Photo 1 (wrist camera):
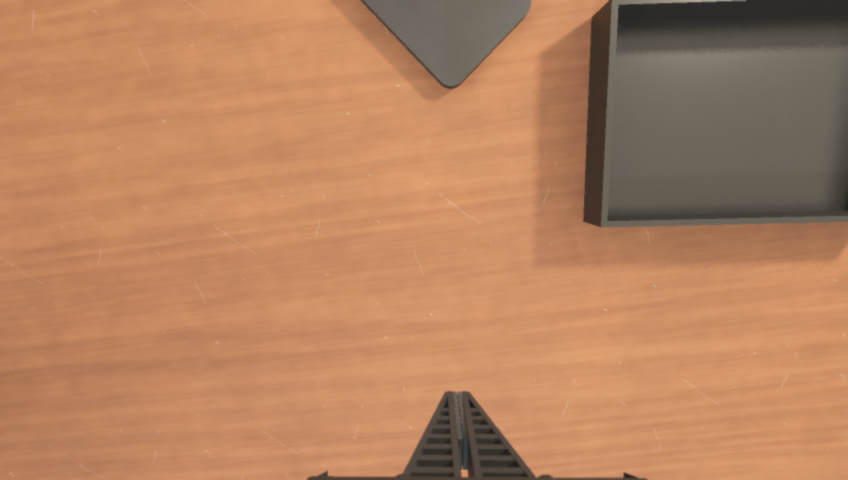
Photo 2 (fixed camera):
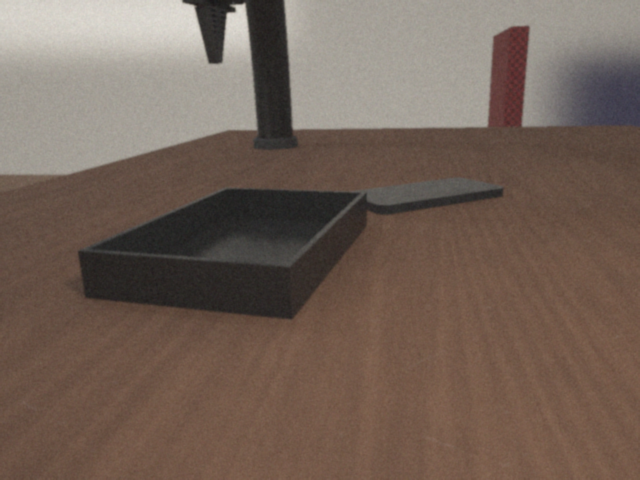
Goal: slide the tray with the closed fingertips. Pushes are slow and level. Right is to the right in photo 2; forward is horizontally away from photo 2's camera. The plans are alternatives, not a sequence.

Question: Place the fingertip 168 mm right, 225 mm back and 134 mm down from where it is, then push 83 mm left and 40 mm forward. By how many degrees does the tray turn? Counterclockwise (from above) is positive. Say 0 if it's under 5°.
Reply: 24

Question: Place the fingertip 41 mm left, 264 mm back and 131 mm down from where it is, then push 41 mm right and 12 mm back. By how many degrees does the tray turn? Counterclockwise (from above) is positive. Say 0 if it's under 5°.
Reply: 11

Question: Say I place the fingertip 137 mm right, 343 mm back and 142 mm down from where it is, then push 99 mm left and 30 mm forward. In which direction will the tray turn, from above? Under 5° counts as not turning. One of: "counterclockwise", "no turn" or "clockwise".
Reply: clockwise

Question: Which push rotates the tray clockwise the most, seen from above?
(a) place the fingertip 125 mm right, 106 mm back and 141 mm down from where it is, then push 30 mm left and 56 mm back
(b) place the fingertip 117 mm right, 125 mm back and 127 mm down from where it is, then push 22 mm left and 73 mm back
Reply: (b)

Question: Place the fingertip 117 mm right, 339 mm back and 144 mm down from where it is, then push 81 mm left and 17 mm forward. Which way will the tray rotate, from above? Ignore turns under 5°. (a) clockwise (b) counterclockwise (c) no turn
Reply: a

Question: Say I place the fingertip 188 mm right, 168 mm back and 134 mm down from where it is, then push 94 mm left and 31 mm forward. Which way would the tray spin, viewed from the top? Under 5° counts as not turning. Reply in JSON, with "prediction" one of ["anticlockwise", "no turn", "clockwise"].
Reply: {"prediction": "anticlockwise"}

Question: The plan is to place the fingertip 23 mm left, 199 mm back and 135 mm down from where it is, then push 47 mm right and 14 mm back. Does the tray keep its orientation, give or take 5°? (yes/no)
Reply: yes

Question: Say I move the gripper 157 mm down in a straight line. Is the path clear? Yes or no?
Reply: No

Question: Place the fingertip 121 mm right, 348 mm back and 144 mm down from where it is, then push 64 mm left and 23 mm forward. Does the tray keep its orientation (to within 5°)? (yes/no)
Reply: no

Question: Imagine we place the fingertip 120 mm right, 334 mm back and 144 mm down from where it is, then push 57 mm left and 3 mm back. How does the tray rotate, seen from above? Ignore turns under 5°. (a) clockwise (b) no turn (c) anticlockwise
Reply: a

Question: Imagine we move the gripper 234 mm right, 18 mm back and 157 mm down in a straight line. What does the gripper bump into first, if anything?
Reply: The phone

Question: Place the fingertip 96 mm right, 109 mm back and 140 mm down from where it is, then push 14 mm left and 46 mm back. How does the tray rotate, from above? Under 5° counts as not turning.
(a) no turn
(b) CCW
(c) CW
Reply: a

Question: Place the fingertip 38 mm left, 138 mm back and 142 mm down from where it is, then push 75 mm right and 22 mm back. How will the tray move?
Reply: It slides, and turns clockwise by about 10° (seen from above).
